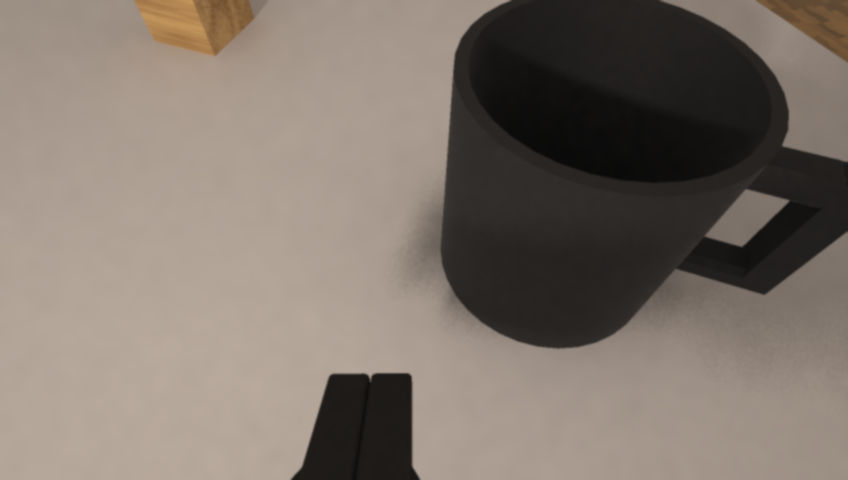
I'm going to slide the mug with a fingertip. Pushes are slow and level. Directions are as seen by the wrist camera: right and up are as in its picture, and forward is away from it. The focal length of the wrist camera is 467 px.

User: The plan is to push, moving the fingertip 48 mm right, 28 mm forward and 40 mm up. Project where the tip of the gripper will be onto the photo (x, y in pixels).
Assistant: [553, 227]

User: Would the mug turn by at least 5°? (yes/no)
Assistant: no
